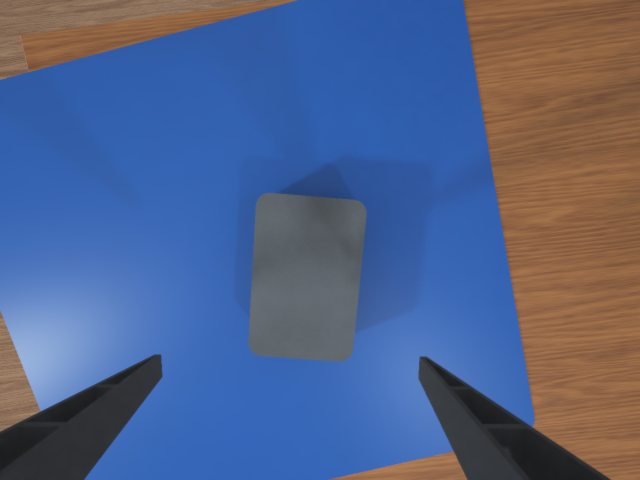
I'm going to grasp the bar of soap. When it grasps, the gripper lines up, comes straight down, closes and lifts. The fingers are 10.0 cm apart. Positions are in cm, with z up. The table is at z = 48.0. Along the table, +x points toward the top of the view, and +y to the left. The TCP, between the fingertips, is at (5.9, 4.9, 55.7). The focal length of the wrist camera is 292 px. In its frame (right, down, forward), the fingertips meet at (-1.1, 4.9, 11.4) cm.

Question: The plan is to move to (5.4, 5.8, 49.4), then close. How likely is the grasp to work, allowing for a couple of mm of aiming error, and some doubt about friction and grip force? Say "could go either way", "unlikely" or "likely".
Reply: likely

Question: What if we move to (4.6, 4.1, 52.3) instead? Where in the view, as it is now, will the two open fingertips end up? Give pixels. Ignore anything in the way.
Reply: (213, 351) and (409, 353)

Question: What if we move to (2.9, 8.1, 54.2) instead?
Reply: (111, 409) and (332, 410)

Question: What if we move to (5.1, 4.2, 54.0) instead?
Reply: (197, 360) and (419, 362)
